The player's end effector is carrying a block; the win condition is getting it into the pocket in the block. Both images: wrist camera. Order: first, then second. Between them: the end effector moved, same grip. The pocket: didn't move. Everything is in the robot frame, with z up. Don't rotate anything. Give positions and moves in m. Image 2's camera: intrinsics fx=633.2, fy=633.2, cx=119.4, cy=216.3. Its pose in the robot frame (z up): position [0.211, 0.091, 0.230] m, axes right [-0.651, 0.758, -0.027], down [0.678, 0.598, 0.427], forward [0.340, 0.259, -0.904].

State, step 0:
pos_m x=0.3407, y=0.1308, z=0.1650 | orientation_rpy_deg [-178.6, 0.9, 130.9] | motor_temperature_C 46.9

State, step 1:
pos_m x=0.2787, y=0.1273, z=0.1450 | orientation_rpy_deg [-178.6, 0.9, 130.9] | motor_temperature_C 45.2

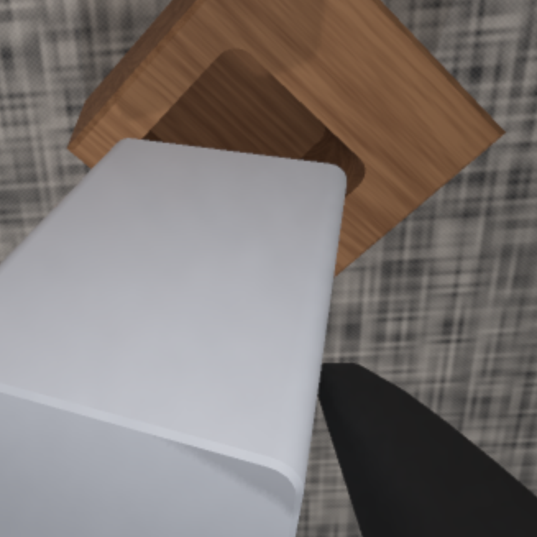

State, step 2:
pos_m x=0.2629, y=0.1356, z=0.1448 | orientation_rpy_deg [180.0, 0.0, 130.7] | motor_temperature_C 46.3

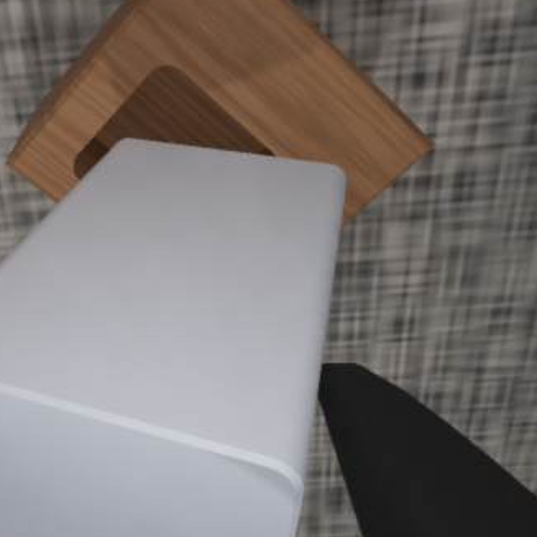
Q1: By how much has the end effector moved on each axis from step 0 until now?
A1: x=-0.0778, y=0.0048, z=-0.0202
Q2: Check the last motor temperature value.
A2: 46.3 C
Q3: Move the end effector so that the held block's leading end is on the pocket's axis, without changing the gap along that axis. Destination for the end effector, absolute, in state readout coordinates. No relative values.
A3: x=0.2682, y=0.1334, z=0.1448
